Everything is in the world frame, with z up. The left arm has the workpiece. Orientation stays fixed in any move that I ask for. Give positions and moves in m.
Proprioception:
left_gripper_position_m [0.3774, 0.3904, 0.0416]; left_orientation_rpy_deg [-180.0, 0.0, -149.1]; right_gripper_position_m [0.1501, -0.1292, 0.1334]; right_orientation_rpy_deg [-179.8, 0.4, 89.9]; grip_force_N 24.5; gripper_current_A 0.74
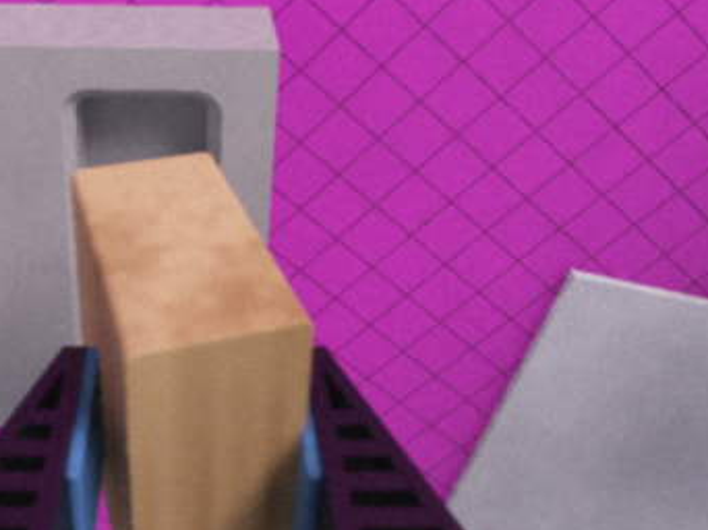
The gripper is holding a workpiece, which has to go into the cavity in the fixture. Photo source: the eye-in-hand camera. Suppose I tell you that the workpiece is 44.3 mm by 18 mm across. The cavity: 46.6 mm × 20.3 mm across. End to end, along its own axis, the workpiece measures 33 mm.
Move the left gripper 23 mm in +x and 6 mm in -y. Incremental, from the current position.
[0.0230, -0.0060, 0.0000]

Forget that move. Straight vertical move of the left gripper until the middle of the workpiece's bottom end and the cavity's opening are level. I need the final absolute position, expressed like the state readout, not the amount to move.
[0.3774, 0.3904, 0.0197]

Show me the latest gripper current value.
0.74 A
